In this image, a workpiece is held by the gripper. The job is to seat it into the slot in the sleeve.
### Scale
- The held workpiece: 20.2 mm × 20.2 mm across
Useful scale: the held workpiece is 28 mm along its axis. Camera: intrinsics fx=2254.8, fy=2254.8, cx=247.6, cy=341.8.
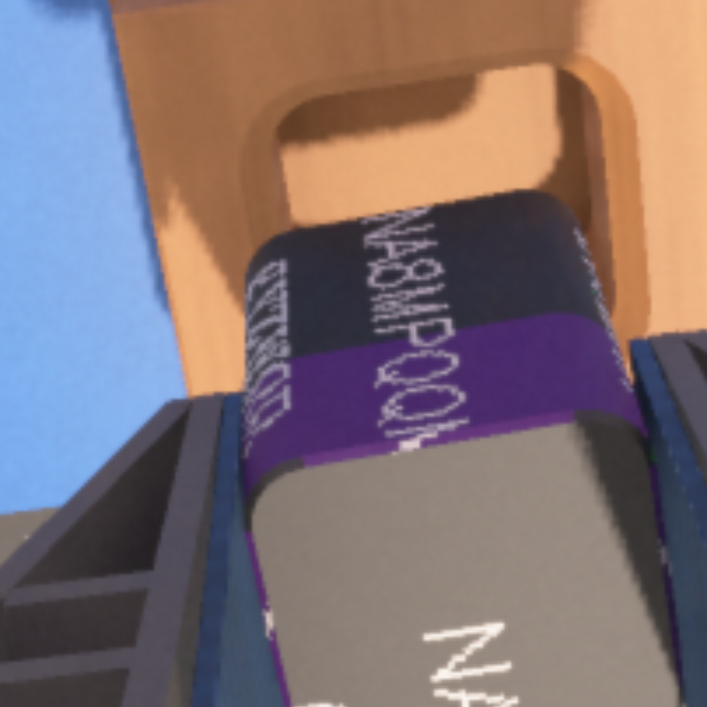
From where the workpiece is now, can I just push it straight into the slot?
Not yet. Swing the workpiece's tail end 3° farther from the camera, pivoting on its leading end. Twist it 2° clockwise, as seen from its tail end. Shift the workpiece 2 mm right and 1 mm closer to the camera. Then push it straight in.

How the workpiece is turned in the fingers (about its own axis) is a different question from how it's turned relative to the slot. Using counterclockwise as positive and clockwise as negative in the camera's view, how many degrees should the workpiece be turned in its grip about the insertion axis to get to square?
-2°

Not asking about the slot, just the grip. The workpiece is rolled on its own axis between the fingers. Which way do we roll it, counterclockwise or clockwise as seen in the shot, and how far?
Clockwise, 2°

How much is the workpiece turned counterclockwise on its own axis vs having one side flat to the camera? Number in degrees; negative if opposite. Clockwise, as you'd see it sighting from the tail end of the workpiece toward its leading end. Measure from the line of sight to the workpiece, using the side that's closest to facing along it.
+1
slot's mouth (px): (448, 242)
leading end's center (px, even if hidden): (429, 357)
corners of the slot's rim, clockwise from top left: (261, 117), (600, 68), (624, 360), (309, 402)
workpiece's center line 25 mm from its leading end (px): (464, 579)
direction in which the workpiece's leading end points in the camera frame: [0.00, -0.45, 0.89]
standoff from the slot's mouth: 12 mm
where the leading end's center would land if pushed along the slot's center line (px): (417, 265)
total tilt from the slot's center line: 3°
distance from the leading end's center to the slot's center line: 3 mm
